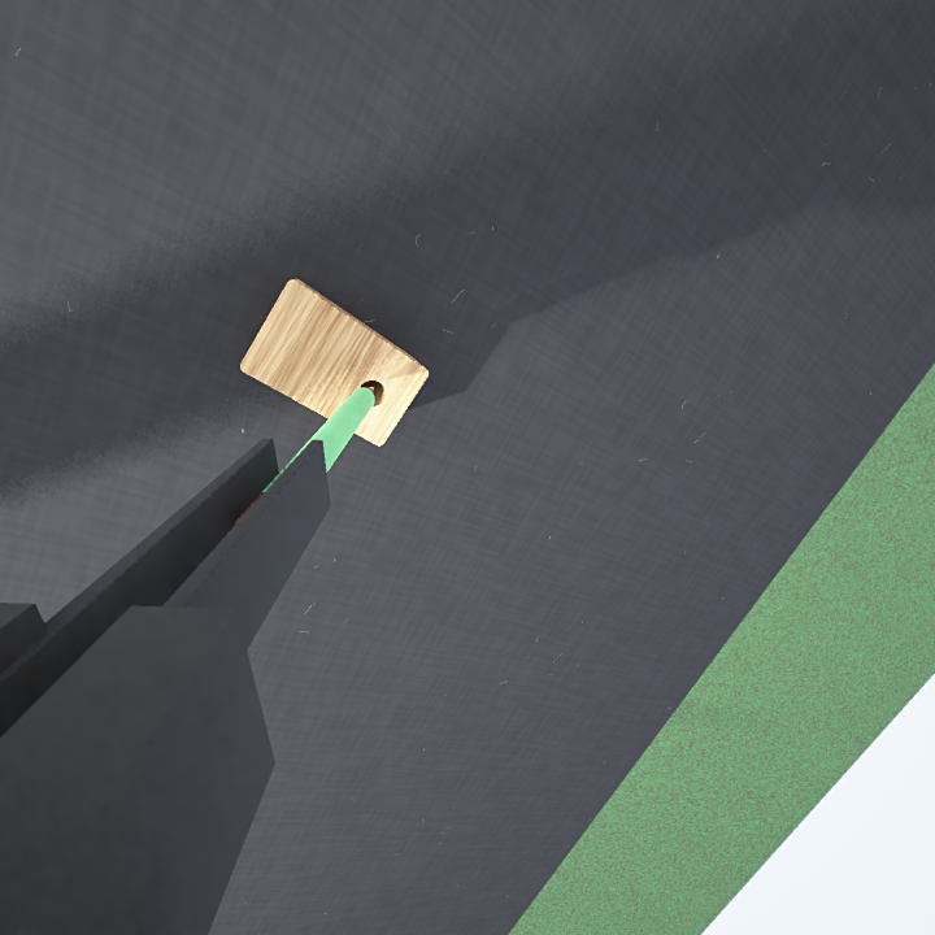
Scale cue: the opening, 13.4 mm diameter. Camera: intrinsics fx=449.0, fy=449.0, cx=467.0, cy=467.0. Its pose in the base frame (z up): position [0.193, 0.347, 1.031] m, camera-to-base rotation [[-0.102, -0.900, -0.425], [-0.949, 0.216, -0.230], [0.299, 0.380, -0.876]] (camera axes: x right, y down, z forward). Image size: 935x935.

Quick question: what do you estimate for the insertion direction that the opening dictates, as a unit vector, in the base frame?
[0.00, 0.00, -1.00]

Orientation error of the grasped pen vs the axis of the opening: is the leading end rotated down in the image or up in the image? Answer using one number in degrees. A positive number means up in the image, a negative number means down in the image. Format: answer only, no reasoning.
+1

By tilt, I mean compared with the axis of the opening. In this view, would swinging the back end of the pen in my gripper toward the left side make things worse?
Yes

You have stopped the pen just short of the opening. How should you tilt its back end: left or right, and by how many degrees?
Right, 18°

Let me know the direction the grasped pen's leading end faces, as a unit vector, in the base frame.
[-0.01, -0.31, -0.95]

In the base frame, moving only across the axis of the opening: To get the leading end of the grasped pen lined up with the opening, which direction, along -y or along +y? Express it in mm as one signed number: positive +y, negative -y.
-0.1

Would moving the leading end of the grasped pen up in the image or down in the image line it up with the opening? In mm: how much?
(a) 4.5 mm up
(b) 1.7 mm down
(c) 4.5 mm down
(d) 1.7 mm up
c

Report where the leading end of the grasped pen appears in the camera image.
x=372, y=387

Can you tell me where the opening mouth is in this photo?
x=372, y=393

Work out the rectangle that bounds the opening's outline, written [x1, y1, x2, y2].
[359, 380, 385, 406]

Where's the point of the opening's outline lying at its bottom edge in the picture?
x=373, y=406

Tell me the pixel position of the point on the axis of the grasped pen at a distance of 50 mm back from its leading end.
x=345, y=421

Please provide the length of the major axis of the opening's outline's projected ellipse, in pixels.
27 px

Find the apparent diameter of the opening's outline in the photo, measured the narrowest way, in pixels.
26 px

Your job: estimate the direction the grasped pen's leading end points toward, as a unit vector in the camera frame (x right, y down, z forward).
[0.01, -0.42, 0.91]

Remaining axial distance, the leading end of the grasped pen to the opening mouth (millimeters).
Hard to tell from nearly end-on: roughly 2 to 26 mm. A side view would help.

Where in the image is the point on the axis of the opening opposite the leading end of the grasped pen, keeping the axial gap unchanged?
x=374, y=396

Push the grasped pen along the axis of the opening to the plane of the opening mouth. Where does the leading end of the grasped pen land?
x=370, y=384
